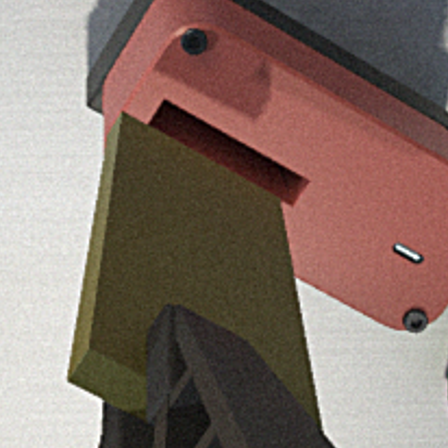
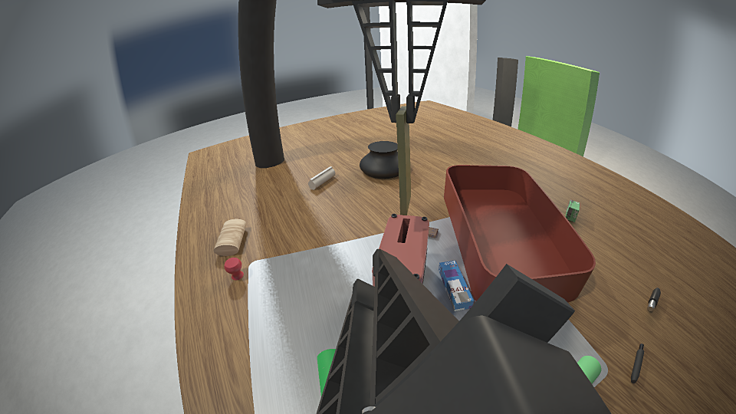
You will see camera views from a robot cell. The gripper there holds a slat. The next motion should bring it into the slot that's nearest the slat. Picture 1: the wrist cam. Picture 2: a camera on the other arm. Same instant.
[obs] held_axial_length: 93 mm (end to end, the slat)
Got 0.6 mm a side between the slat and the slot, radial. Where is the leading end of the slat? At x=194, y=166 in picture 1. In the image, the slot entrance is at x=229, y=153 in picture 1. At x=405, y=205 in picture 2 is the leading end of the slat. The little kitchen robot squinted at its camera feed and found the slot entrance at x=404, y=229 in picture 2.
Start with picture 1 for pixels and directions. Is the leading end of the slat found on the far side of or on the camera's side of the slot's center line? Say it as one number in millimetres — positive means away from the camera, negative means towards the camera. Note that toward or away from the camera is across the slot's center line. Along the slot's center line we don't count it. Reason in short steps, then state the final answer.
Picture 1: tip at x=194, y=166, slot at x=229, y=153
Picture 2: tip at x=405, y=205, slot at x=404, y=229
Let g be the gap along the axis, d the offset away from picture 1's camera, and s the offset to the right in picture 1
s ≈ -8.2 mm
In picture 1 it looks 0.5 mm out along the axis: 0.37 g + 0.93 d + 0.04 s = 0.5
In picture 2 it looks 24.1 mm out along the axis: 0.8 g - 0.38 d - 0.47 s = 24.1
Solving: g = 21.6 mm, d = -7.7 mm
=> -7.7

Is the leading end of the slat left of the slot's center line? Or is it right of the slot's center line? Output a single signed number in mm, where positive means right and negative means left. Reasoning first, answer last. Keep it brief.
Tip at x=194, y=166, slot at x=229, y=153
Gap along the axis ≈ 21.7 mm
Pushed straight in, it lands at x=187, y=131
Its miss has a component of 36.1 px left
Scale that way ≈ 4.4 px/mm
Offset = 36.1 / 4.4 = 8.2 mm
=> -8.2

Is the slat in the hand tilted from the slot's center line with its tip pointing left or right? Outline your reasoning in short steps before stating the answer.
Tip at x=194, y=166
50 mm back along its center line: x=196, y=279
If it were straight, that would be at x=216, y=275
The difference has a component of 20.6 px left
At about 5.88 px/mm, that's 20.6 / 5.88 = 3.5 mm
Its tail end leans asin(3.5 / 50) = 4° that way, so its tip points right
=> right
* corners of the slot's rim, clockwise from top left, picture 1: x=164, y=98, x=310, y=181, x=293, y=206, x=147, y=125
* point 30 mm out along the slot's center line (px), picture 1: x=245, y=206
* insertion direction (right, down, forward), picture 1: [-0.04, -0.32, 0.95]
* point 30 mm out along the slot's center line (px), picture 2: x=404, y=204
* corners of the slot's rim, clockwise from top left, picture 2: x=403, y=218, x=410, y=218, x=405, y=243, x=397, y=242
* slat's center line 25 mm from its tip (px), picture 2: x=405, y=181
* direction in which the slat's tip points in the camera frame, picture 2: [0.08, 0.87, 0.49]
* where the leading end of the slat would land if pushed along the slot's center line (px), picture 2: x=405, y=223
